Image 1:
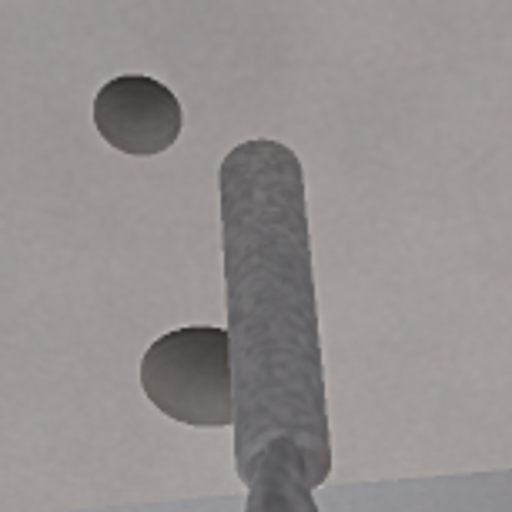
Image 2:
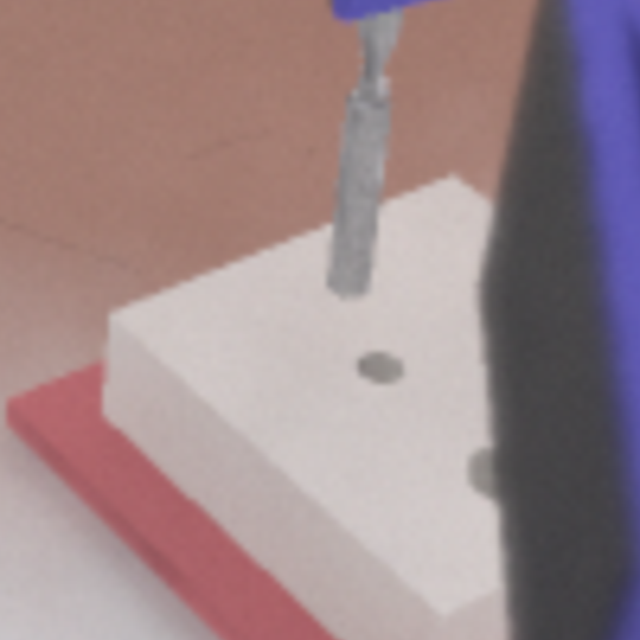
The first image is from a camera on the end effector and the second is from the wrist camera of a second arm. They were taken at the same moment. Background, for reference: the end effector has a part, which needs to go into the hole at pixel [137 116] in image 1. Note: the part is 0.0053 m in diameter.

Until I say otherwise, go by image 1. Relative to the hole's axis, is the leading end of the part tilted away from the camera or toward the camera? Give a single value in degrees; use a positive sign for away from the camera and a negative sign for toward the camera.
-0.8
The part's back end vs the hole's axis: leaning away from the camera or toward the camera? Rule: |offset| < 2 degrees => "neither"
neither
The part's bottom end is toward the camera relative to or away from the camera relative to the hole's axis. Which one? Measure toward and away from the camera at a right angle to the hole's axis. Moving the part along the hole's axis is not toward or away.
toward
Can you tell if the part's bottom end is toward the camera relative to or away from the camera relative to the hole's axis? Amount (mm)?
toward, 1.4 mm
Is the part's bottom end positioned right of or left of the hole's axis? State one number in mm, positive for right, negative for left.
8.2
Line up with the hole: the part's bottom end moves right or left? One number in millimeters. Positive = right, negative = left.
-8.2
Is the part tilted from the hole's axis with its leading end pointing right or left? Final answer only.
left
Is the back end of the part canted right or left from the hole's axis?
right
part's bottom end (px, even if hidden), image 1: [260, 170]
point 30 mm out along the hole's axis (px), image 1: [95, 431]
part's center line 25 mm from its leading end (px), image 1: [282, 453]
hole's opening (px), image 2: [380, 367]
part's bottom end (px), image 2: [348, 288]
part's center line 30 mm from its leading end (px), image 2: [373, 66]
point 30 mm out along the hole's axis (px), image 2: [414, 161]
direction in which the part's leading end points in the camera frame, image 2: [-0.05, 0.84, 0.54]
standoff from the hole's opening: 6.2 mm
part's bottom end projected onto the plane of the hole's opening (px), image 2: [342, 328]
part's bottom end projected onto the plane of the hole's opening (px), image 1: [263, 114]
